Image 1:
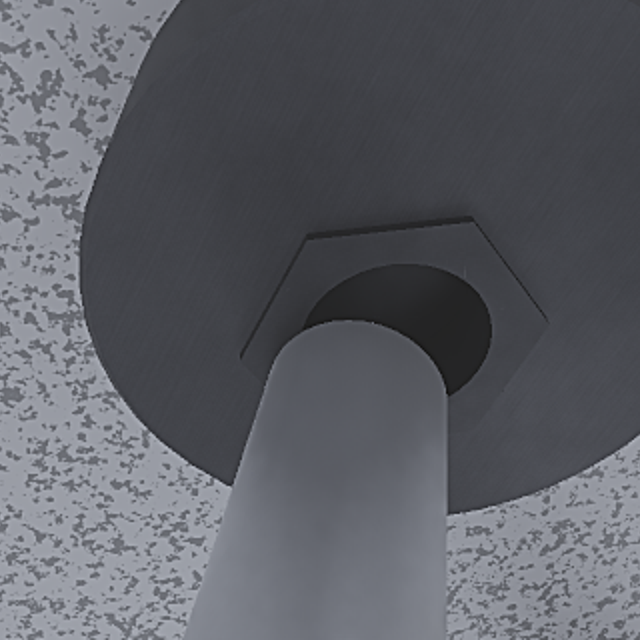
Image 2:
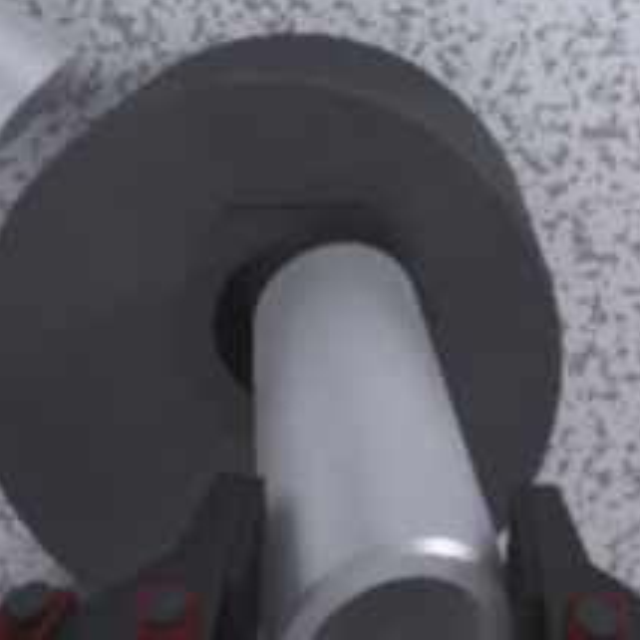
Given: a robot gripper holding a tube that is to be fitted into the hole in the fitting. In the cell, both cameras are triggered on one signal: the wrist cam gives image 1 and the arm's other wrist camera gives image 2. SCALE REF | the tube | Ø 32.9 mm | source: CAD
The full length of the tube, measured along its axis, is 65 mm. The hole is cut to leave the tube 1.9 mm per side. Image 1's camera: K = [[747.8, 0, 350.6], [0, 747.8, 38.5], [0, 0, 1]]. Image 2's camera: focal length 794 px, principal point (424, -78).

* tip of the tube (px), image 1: (356, 398)
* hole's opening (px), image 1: (396, 342)
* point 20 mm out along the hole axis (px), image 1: (414, 434)
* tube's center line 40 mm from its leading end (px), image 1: (320, 620)
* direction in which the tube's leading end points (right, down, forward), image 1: [0.12, -0.27, 0.96]
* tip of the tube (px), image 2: (336, 317)
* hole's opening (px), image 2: (299, 326)
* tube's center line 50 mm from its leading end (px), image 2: (376, 547)
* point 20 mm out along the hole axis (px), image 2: (283, 387)
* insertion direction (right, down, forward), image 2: [-0.01, -0.06, 1.00]
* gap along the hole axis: 6.6 mm
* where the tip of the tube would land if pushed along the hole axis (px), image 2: (339, 300)
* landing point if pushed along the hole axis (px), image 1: (353, 369)
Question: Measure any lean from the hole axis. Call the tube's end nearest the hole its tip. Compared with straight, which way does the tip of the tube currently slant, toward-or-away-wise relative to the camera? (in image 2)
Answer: Toward the camera
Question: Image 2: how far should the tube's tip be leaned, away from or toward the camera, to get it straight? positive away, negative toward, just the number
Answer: +4°
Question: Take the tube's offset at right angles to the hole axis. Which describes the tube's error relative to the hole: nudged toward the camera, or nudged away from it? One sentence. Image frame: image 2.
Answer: It's nudged toward the camera.
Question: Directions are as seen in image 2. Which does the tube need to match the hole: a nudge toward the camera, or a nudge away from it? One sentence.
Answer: It needs a nudge away from the camera.
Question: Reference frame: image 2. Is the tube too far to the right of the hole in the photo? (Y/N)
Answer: Y
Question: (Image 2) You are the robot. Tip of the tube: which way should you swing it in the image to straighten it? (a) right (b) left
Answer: a
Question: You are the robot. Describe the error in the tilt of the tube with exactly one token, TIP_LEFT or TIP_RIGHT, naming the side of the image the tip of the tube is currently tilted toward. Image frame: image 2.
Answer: TIP_LEFT
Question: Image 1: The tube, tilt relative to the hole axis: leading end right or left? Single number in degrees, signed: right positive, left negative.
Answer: 11
